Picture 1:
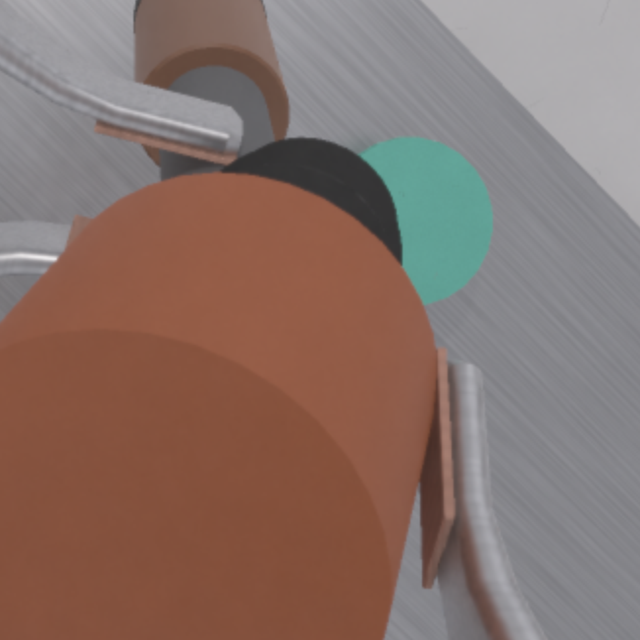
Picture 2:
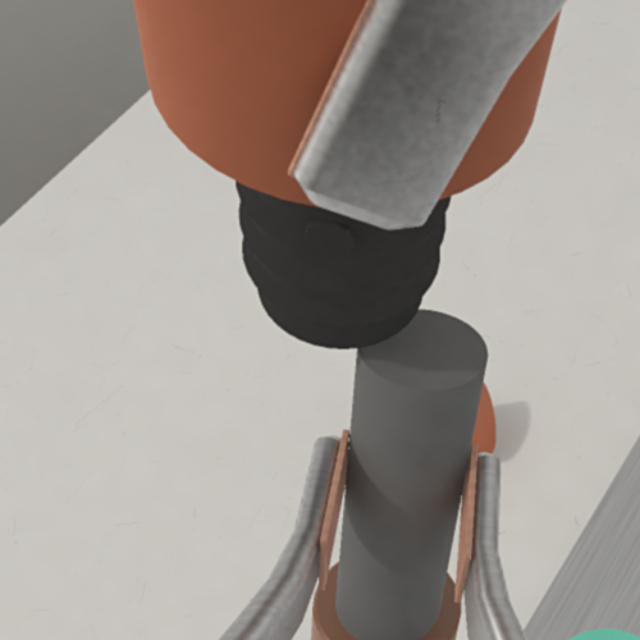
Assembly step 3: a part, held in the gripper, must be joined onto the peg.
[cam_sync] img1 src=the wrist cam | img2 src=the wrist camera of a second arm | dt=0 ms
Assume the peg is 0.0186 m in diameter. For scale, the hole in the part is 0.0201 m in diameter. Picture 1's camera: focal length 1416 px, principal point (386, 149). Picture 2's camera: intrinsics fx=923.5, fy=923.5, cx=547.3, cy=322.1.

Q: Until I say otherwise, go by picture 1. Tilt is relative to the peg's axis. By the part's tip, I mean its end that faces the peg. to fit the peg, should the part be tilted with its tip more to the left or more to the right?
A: left
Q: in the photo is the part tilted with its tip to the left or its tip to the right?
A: right
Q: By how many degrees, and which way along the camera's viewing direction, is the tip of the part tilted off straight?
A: 6.8° away from the camera
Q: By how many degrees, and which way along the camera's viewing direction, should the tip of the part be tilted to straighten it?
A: 6.8° toward the camera
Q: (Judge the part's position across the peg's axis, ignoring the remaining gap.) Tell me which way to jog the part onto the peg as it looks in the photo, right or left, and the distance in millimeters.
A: Left, 11 millimeters
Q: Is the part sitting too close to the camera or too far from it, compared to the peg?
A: Too close
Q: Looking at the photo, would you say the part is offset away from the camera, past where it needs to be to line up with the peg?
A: No
